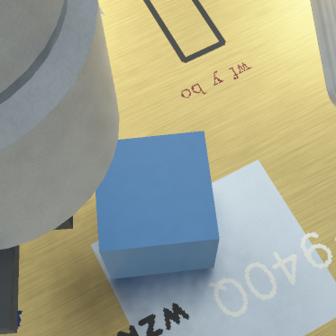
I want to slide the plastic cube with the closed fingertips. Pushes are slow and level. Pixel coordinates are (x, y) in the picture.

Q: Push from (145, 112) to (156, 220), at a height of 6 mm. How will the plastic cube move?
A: It slides along with almost no turn.

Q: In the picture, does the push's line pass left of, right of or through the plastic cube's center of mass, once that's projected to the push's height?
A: Through it

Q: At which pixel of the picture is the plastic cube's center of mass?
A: (155, 207)

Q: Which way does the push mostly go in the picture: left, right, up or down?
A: down
